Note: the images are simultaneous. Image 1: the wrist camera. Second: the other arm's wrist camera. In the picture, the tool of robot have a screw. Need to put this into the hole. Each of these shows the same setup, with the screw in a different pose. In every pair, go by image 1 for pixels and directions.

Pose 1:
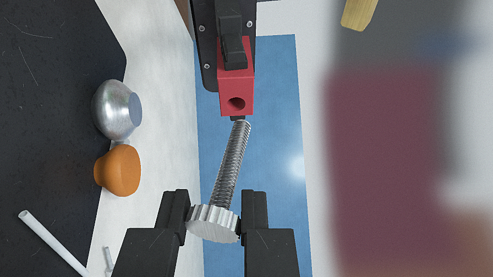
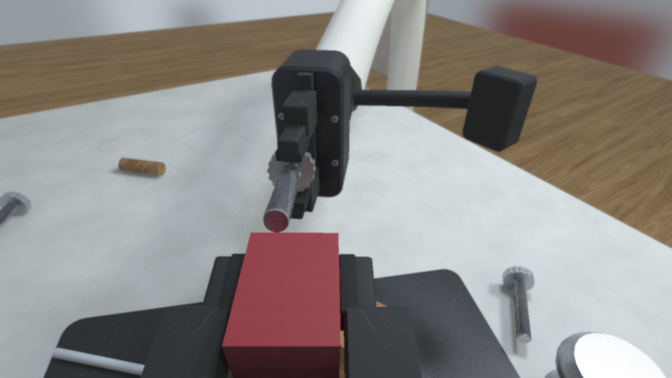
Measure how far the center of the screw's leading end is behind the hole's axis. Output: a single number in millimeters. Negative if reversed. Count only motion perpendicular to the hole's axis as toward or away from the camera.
5
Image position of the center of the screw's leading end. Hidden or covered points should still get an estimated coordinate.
(242, 124)
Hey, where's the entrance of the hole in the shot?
(236, 104)
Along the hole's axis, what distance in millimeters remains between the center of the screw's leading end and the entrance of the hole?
15 mm

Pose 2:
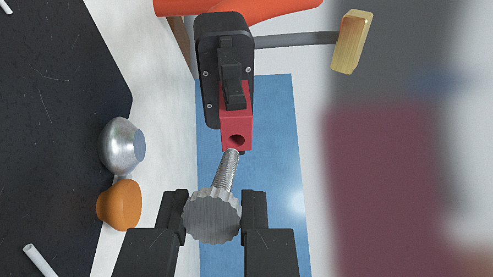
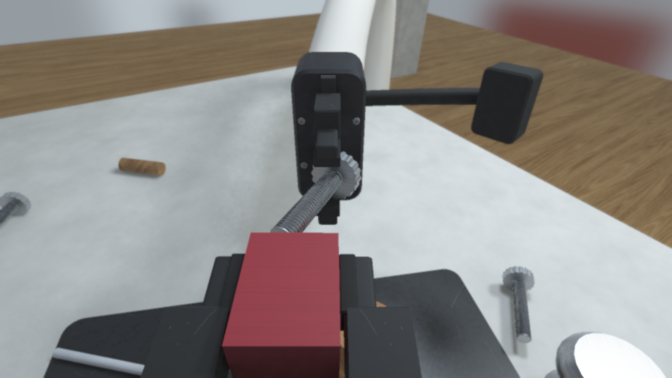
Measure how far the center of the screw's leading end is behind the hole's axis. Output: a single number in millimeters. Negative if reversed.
3
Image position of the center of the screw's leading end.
(231, 155)
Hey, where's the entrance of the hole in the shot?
(236, 140)
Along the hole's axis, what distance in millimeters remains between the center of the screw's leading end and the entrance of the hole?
12 mm

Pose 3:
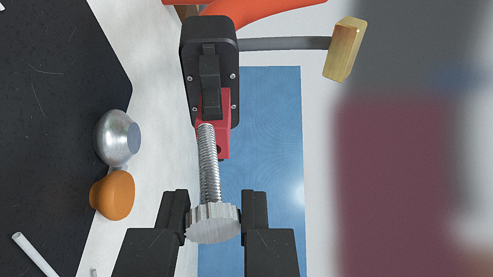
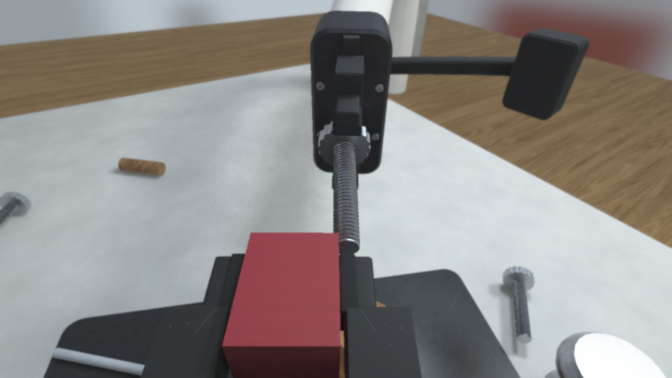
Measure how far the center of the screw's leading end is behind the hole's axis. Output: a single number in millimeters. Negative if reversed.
-26
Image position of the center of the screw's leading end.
(205, 128)
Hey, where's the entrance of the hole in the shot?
(212, 149)
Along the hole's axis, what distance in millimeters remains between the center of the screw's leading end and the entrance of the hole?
5 mm

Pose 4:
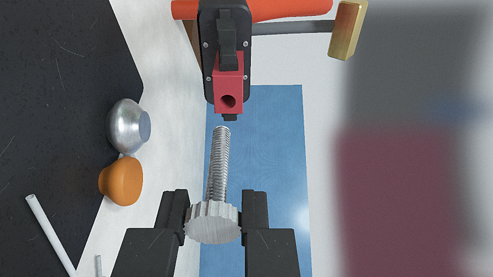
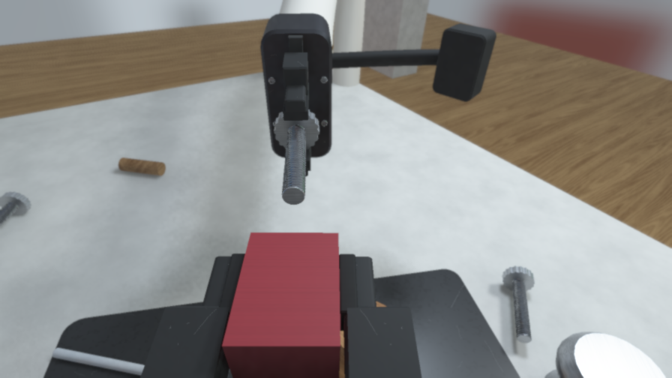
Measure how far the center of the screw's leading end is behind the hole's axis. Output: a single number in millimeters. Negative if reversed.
-1
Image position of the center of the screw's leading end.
(221, 131)
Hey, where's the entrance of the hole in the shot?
(227, 101)
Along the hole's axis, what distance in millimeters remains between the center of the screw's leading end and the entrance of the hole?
39 mm
